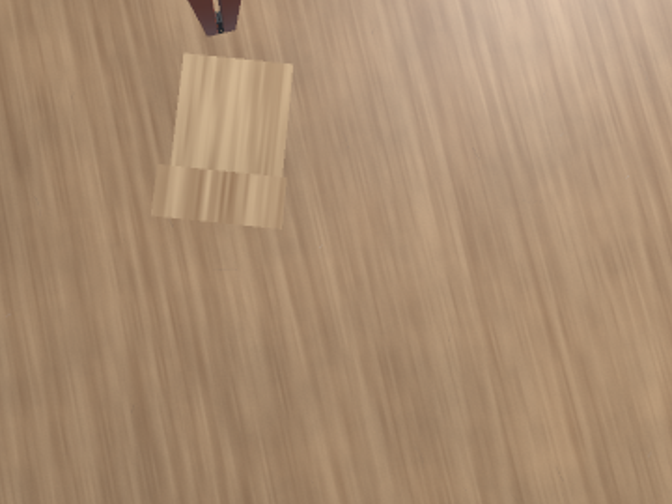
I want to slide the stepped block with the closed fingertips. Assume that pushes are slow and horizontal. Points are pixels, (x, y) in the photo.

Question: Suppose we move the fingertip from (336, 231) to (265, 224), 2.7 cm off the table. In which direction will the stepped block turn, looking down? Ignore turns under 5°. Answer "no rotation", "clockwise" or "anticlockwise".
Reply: clockwise
